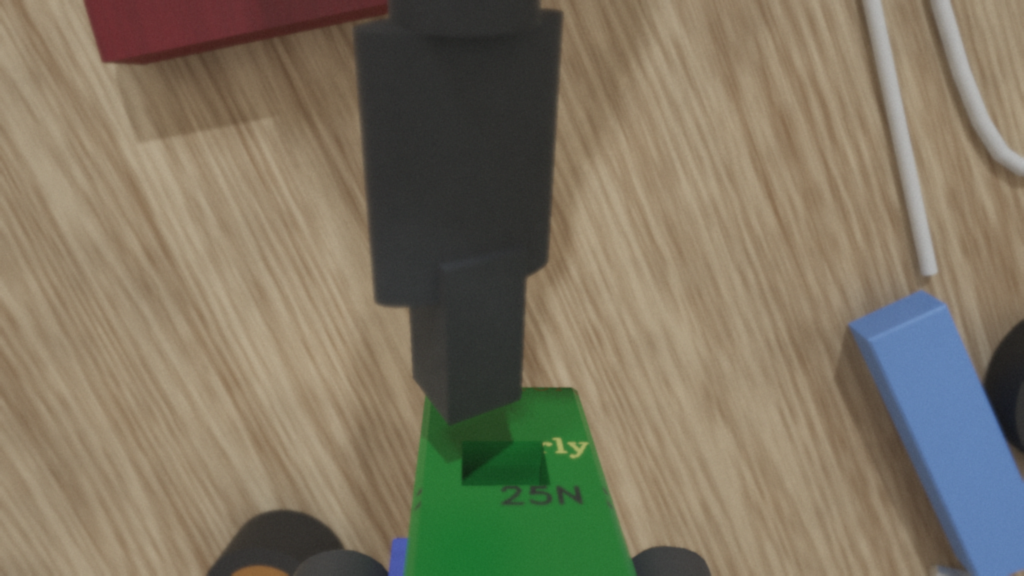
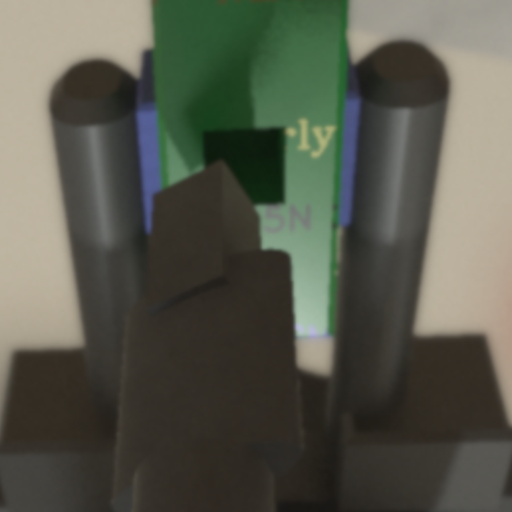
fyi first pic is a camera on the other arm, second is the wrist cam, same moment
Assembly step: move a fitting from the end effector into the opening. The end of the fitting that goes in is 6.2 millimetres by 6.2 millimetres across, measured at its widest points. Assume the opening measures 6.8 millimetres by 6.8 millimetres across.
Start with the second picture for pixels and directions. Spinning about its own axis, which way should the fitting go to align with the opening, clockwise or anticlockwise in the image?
It should go clockwise.

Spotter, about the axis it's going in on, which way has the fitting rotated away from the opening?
Counterclockwise

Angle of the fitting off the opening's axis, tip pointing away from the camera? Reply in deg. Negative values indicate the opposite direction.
-13

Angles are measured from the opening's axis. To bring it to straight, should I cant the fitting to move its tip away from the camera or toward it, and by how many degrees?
Tip away from the camera, 13°

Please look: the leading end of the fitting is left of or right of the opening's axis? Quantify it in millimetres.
3.1 mm left

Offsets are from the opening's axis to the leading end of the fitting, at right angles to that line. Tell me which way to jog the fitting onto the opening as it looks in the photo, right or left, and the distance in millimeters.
Right, 3.1 millimeters

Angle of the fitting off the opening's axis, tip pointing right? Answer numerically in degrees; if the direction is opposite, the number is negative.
1
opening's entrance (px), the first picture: [504, 462]
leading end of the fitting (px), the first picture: [466, 390]
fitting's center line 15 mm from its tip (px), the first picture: [465, 215]
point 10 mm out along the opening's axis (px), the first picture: [507, 346]
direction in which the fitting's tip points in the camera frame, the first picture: [-0.03, 0.86, 0.52]
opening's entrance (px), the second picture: [244, 168]
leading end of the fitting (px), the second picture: [206, 203]
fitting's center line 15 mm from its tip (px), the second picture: [205, 338]
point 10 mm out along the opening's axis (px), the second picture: [248, 221]
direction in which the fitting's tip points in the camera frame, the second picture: [0.06, -0.79, 0.61]
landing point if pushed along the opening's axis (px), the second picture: [206, 170]
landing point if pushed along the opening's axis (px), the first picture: [465, 462]
